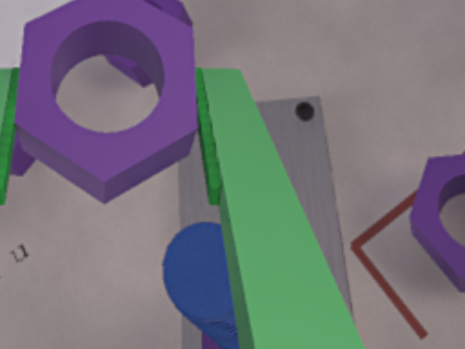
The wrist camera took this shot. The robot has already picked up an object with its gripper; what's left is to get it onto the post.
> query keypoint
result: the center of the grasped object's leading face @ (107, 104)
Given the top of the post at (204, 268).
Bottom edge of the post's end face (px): (208, 317)
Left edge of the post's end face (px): (164, 272)
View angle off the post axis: 19 degrees
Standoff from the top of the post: 39.4 mm
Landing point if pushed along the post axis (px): (161, 174)
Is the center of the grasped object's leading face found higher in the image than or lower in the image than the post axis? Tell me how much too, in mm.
Higher, 20.8 mm
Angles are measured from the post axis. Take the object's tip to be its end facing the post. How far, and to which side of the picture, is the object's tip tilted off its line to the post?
19° to the left
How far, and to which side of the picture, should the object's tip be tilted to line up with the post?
19° to the right
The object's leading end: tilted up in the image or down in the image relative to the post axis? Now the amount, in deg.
Up, 6 degrees
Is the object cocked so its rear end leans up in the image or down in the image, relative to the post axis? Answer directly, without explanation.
Down
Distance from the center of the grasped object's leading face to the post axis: 22.5 mm
